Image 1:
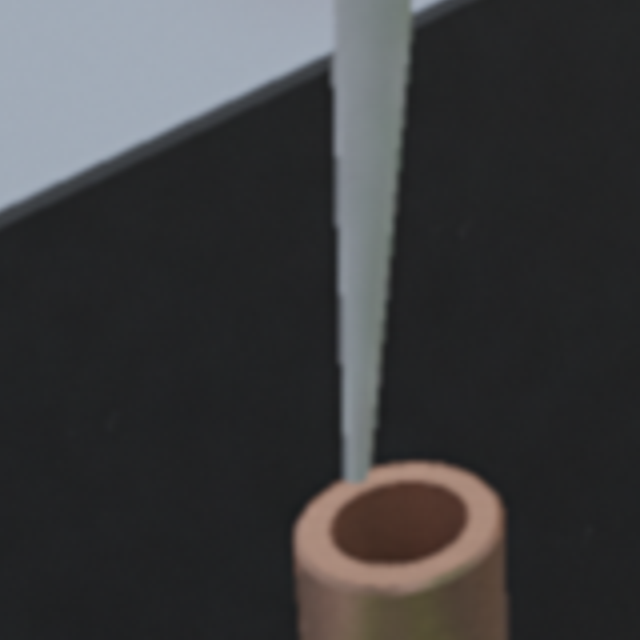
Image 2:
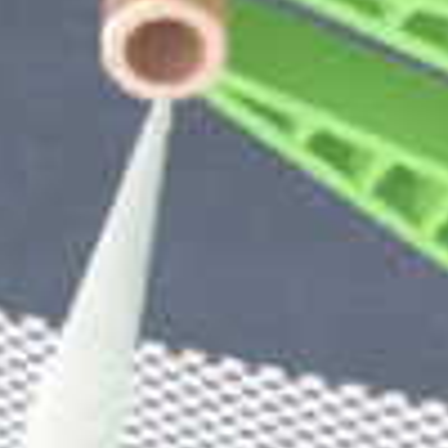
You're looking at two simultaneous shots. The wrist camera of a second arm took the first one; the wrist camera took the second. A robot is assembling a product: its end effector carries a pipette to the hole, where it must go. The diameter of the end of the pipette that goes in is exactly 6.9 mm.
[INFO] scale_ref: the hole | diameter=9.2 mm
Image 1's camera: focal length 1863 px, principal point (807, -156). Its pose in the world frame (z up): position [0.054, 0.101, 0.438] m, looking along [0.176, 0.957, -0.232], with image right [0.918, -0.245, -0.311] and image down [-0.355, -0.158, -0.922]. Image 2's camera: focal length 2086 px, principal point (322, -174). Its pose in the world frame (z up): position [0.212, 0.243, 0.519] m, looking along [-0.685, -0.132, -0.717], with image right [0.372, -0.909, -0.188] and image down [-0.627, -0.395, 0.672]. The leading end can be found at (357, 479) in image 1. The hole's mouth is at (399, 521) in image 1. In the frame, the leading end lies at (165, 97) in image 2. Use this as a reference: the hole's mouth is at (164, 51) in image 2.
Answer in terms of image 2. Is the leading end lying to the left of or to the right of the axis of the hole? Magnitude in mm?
0 mm
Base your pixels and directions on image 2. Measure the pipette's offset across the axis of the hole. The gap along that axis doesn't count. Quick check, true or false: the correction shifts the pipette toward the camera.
True
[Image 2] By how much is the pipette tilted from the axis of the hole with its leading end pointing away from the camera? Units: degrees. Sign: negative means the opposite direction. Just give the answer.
7
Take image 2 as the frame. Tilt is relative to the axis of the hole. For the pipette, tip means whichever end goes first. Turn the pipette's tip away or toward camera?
toward
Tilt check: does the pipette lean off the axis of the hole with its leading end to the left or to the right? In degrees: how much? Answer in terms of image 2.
Right, 7 degrees
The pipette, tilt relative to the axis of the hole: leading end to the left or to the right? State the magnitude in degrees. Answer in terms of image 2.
Right, 7 degrees
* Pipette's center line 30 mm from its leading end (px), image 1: (372, 25)
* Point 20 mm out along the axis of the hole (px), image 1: (386, 251)
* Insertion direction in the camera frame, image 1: [-0.02, 0.96, 0.28]
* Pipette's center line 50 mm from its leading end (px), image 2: (88, 383)
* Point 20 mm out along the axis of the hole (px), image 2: (161, 167)
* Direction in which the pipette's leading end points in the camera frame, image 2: [0.06, -0.36, 0.93]
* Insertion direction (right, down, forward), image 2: [-0.05, -0.49, 0.87]
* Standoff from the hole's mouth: 4 mm
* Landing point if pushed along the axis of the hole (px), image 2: (165, 72)
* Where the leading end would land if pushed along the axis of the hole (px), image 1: (360, 538)
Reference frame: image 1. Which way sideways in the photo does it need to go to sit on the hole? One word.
right
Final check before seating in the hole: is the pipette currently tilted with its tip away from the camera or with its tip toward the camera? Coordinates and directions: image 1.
It is tilted with its tip 9° toward the camera.
